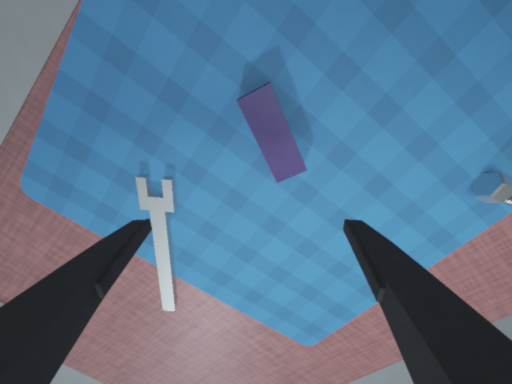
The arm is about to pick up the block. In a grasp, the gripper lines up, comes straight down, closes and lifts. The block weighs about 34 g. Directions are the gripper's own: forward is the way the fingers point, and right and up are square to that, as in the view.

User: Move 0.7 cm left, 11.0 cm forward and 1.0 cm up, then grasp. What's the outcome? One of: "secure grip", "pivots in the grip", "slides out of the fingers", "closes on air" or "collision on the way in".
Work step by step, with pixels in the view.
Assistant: Open fingertips: (193, 141) and (299, 139)
Their height above the table: 1.2 cm
Way in: clear.
The fingers overlap it by 0.5 cm from their tips.
Width at the pads: 2.9 cm
Once gripped, the pads press on it about 10° from head-on.
Weight: about 34 g
Center of mass: (273, 135), 0.4 cm horizontally from the middle of where it's gripped
The pads can hold that.
Answer: secure grip
